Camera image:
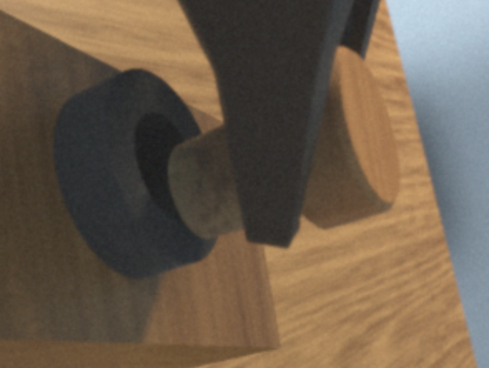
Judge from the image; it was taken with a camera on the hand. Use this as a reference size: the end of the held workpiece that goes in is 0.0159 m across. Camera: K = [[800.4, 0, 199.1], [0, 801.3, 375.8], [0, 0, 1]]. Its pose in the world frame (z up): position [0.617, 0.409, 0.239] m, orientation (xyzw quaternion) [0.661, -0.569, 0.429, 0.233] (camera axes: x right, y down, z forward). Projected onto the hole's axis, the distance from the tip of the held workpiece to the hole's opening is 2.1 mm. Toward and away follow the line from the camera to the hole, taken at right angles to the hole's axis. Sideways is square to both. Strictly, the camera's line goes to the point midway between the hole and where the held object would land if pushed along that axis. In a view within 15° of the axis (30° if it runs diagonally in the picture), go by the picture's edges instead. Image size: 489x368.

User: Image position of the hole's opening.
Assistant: (168, 166)
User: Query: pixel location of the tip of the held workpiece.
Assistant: (196, 191)
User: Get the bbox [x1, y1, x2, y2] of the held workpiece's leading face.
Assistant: [168, 145, 221, 238]
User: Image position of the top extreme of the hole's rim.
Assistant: (148, 112)
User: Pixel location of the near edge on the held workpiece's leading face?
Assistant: (174, 201)
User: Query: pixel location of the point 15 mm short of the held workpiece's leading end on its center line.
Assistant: (284, 159)
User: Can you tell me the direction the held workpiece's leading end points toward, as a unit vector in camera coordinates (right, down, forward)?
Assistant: [-0.83, 0.18, 0.52]
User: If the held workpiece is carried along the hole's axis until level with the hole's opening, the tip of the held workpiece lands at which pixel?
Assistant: (184, 196)
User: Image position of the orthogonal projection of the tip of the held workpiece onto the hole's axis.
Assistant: (180, 162)
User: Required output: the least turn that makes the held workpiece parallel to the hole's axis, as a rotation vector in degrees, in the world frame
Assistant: [0, 0, 0]
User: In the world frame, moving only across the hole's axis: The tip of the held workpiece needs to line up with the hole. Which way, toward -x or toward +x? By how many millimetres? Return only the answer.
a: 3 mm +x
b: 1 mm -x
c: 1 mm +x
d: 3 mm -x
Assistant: a
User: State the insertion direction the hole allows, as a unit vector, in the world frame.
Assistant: [0.00, 0.00, -1.00]
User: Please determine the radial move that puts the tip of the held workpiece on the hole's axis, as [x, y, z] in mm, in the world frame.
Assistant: [3.0, 4.1, 0.0]
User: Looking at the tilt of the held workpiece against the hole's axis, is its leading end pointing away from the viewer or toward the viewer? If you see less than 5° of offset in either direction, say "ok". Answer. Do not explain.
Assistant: ok
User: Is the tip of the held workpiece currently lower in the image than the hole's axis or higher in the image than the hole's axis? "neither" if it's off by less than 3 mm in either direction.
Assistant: lower
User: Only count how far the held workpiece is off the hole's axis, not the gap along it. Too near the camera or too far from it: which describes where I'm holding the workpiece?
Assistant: Too far from it.
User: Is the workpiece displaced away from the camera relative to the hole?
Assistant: Yes
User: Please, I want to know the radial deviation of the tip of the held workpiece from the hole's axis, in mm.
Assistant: 5 mm
